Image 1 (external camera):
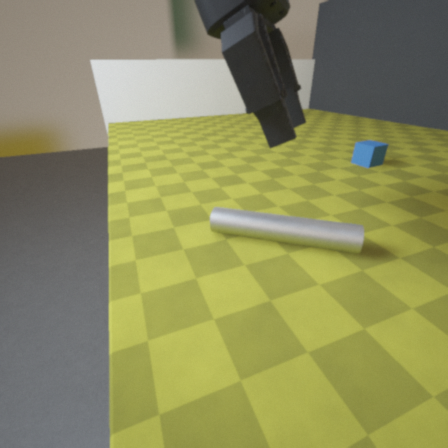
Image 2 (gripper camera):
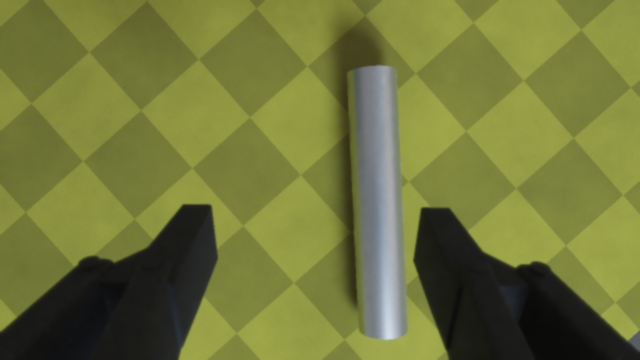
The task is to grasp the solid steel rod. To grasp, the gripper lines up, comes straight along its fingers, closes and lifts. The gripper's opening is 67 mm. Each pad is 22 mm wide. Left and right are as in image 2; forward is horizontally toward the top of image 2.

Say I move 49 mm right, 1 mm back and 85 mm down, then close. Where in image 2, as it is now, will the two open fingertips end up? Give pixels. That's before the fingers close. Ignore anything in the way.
[345, 210] and [466, 212]

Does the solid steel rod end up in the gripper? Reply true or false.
true
